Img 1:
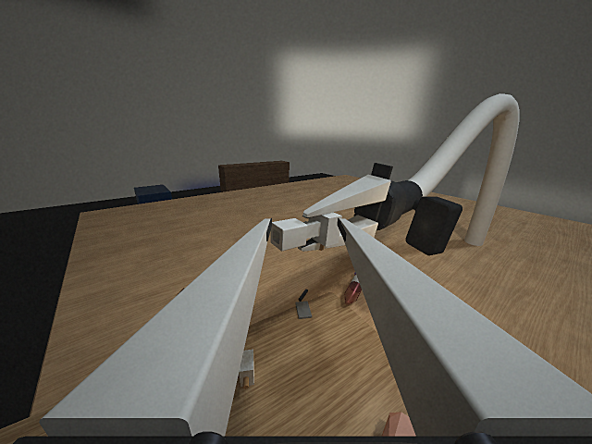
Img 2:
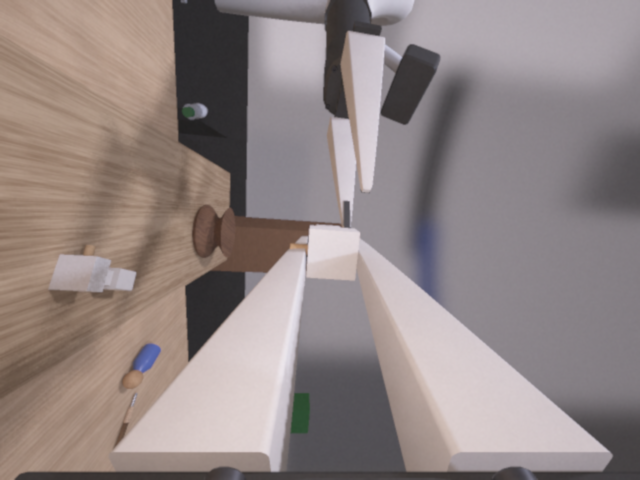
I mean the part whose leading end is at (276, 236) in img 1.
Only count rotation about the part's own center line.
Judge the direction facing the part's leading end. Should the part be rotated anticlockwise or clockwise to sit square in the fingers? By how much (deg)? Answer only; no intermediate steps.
Clockwise, 4°

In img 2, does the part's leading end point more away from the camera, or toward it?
Away

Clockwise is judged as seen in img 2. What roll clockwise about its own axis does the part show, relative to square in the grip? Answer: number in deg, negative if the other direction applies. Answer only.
4
